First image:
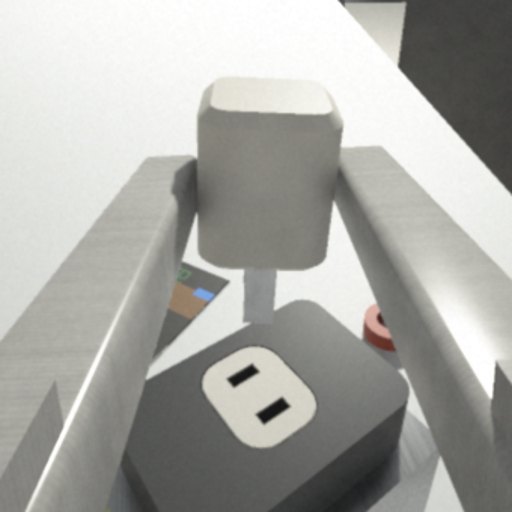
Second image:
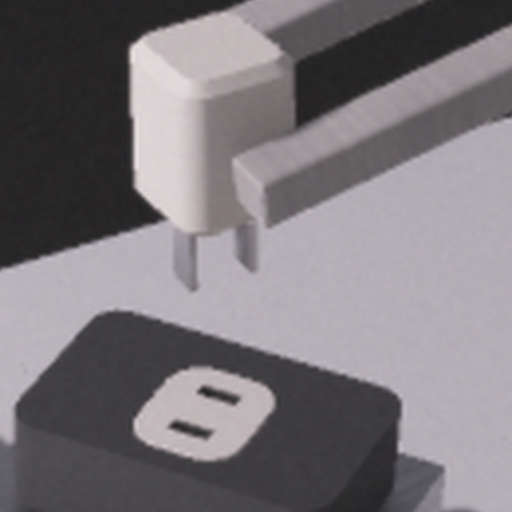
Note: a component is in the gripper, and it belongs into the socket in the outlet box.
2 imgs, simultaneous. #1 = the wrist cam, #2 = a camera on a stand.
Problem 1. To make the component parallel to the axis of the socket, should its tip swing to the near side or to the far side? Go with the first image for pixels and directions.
far side

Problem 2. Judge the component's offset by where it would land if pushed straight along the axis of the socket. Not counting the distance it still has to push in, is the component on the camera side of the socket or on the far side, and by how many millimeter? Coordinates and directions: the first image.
On the camera side, 0.8 mm.

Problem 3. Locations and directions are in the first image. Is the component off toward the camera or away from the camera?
toward the camera

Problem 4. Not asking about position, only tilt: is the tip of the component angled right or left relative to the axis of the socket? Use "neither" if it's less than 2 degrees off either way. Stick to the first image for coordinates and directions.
left

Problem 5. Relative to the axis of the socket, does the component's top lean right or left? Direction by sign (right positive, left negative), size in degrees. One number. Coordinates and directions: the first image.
3

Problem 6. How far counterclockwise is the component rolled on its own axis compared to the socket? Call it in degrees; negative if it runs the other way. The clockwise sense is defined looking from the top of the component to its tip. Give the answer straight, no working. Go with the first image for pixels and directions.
-35
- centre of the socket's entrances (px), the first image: (257, 392)
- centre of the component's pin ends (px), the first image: (257, 301)
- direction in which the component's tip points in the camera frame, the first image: [-0.05, 0.89, 0.45]
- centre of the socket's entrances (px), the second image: (205, 412)
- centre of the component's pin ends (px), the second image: (216, 275)
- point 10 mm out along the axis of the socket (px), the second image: (207, 369)
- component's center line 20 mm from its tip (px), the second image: (214, 182)
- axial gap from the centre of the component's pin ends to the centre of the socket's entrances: 31.0 mm
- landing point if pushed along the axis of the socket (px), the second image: (209, 411)
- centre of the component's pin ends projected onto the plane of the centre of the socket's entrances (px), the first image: (257, 395)
